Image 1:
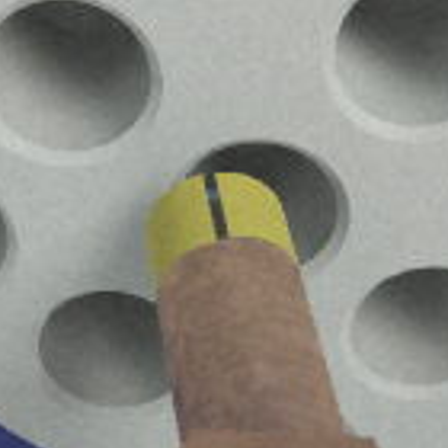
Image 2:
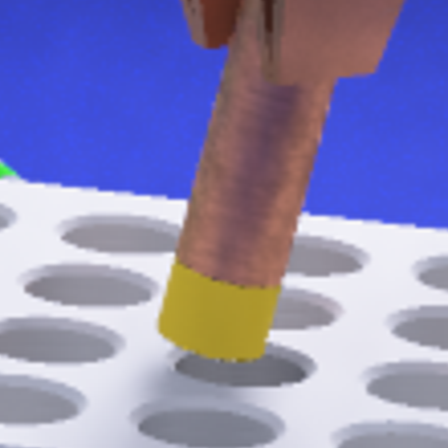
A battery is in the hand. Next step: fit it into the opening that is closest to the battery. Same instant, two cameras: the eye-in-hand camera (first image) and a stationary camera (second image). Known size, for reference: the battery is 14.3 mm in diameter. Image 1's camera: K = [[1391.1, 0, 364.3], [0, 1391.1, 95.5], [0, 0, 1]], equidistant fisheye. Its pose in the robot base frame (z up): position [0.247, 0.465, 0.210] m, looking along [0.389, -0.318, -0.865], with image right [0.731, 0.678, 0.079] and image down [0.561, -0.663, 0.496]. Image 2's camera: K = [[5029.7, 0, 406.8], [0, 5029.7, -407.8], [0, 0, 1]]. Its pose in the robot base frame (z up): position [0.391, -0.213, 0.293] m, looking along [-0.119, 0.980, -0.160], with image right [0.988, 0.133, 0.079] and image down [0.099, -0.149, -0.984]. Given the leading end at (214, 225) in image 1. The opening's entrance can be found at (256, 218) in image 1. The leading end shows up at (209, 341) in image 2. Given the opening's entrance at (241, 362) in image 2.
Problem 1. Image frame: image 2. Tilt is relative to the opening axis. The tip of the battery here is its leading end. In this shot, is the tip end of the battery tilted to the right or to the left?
It's tilted to the left.
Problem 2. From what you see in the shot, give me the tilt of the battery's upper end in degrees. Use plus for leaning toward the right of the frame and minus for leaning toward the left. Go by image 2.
10°
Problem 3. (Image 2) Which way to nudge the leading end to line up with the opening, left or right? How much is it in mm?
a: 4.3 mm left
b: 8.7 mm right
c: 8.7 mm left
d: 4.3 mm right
d
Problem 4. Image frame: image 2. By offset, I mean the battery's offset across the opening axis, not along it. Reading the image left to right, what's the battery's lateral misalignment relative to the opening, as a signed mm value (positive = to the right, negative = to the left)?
-4.3 mm
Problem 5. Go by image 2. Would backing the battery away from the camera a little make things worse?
No
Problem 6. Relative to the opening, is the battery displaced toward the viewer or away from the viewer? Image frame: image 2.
Toward the viewer
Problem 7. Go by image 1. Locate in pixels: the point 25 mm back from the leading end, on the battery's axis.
(255, 405)
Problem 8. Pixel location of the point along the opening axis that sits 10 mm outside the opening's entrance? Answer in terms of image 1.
(257, 276)
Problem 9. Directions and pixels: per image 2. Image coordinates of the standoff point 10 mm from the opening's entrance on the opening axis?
(246, 287)
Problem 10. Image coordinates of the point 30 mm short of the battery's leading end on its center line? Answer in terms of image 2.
(267, 121)
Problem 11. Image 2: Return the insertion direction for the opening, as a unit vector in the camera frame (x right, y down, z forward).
[-0.08, 0.98, 0.16]
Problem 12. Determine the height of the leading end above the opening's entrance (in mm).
2.9 mm
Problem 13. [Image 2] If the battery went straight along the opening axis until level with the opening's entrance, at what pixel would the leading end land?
(207, 363)
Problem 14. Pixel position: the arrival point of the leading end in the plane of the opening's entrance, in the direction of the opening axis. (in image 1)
(214, 209)
